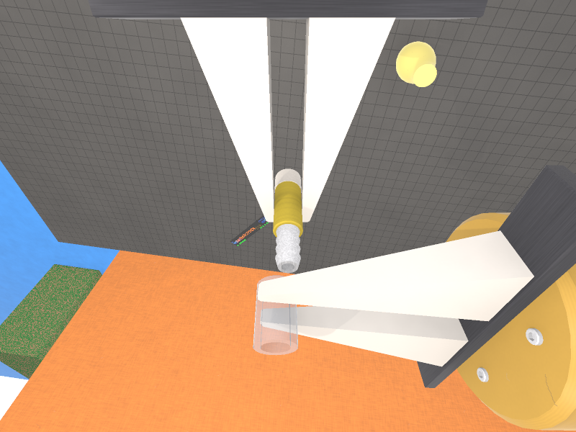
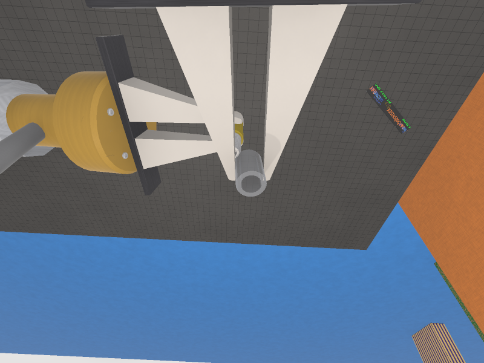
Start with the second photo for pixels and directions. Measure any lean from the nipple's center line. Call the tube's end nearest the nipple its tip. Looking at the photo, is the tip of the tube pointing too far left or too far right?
It's pointing too far left.
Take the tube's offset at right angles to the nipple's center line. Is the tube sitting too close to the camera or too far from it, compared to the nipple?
Too far
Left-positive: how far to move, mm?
10 mm
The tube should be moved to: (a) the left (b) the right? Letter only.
a
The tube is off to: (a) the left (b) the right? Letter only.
b
